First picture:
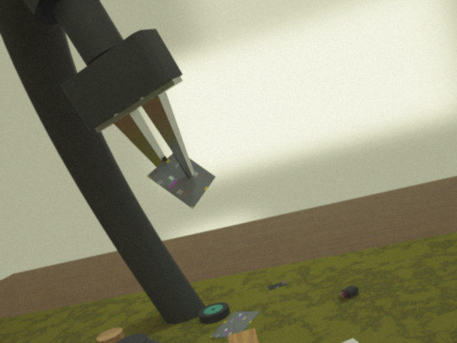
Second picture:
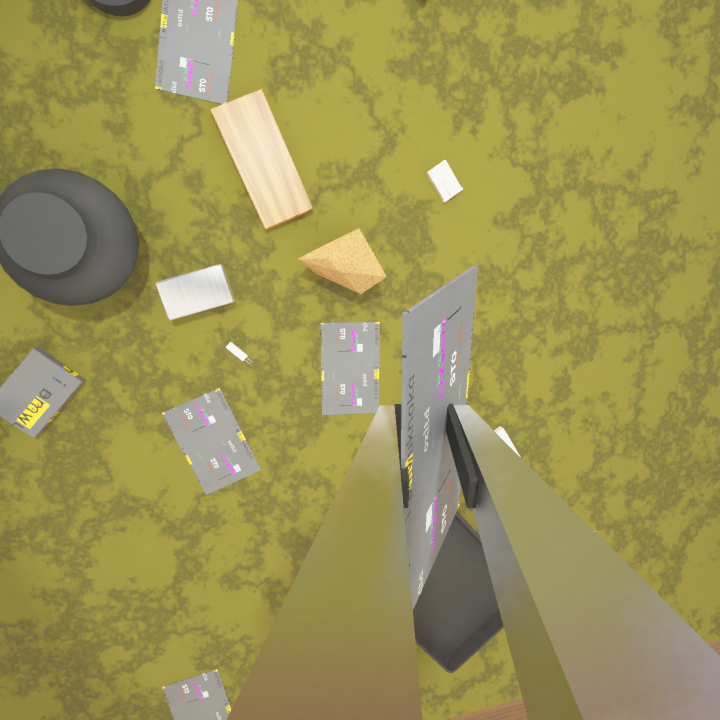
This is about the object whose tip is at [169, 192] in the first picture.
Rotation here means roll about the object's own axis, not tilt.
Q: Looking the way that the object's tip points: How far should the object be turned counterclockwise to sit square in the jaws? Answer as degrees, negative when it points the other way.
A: 25
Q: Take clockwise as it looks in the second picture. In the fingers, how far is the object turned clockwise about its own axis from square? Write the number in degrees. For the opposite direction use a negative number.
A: 25
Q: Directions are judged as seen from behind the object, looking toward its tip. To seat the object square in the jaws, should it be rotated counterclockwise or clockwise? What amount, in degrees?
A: 25° counterclockwise
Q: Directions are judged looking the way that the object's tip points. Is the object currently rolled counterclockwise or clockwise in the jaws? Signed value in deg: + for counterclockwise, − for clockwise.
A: -25
